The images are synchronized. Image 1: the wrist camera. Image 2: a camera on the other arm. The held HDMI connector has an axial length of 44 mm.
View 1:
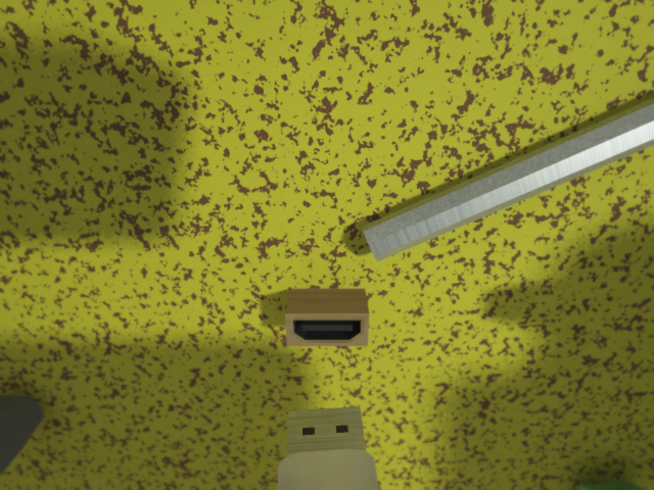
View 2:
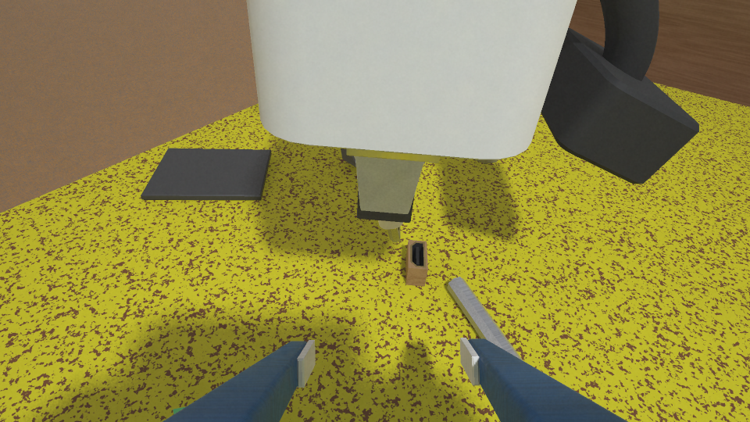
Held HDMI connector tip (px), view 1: (324,414)
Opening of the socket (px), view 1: (327,330)
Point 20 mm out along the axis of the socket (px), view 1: (325,400)
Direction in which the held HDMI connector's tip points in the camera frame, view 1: [-0.07, -0.59, 0.80]
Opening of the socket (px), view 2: (417,254)
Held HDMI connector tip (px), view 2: (395,230)
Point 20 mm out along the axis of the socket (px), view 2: (423,220)
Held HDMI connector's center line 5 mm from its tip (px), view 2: (393,222)
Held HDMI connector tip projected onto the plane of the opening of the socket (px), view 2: (393,251)
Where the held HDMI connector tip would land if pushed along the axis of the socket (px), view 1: (325,371)
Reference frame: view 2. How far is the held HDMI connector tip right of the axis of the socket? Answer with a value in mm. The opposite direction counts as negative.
-11.2
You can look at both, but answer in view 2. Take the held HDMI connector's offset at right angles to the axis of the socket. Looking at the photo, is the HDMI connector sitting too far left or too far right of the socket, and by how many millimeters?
Too far left, 11.2 mm
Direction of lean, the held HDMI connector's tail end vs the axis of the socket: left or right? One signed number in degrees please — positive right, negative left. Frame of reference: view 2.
-14
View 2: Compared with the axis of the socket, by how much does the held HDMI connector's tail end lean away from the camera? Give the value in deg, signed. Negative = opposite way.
-5
